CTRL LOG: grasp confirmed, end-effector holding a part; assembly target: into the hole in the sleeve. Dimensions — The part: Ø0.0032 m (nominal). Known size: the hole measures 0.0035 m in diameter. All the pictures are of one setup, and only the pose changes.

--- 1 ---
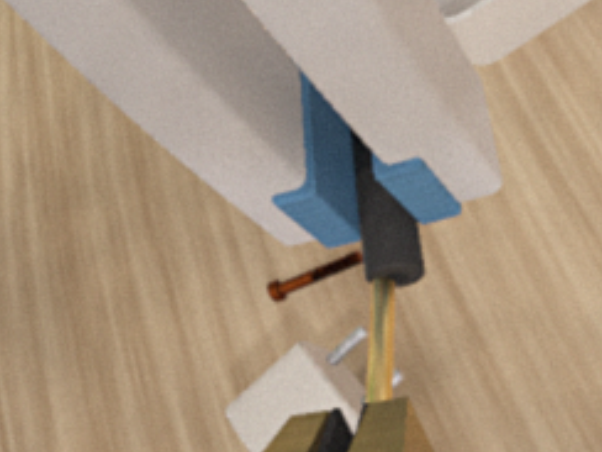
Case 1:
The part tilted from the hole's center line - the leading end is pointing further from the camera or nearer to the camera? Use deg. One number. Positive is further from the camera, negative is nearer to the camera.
21
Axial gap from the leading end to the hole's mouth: 0.6 mm

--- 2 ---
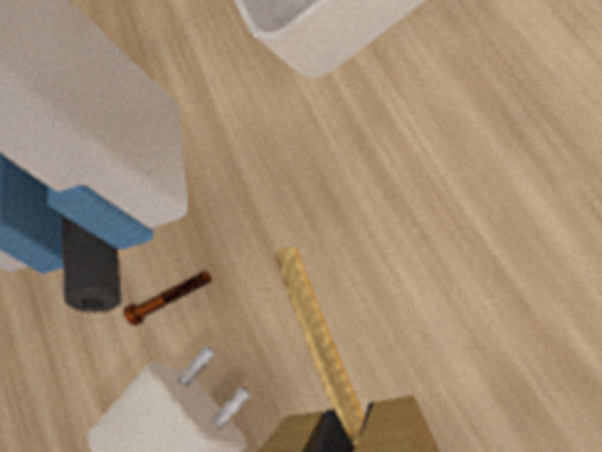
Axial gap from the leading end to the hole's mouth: 1.2 mm

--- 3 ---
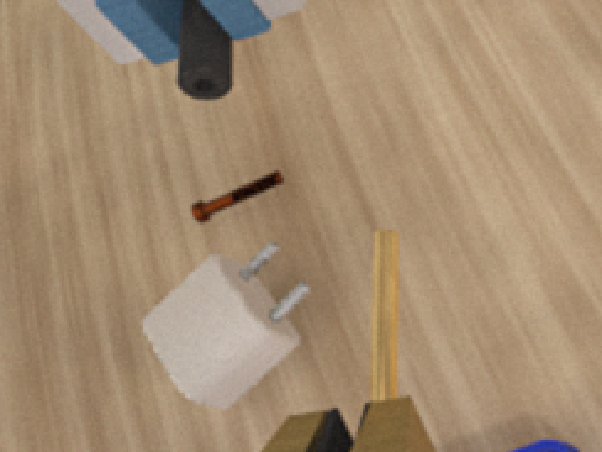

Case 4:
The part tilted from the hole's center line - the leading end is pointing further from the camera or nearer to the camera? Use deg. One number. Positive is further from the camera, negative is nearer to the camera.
-3
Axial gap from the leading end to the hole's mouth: 26.6 mm
